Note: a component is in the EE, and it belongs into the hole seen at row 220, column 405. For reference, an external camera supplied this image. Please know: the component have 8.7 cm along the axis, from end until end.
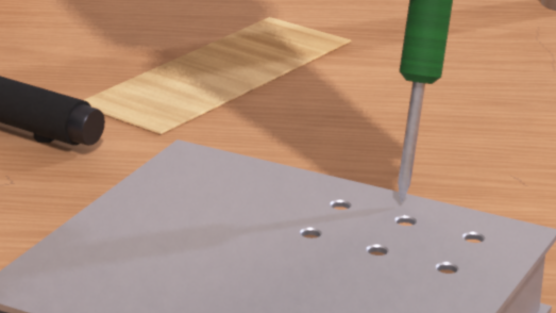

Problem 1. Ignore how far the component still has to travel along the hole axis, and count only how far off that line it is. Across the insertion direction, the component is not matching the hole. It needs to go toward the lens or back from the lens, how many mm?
Toward the lens, 7.7 mm.
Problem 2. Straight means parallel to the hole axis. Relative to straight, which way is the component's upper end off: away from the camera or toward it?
Its upper end is off away from the camera.
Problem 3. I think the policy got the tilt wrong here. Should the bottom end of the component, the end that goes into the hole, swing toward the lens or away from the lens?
away
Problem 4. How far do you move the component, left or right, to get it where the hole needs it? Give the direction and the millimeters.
1.4 mm right
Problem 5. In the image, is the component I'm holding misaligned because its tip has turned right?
No
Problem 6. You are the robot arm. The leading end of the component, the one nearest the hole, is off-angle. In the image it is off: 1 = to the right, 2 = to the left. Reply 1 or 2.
2
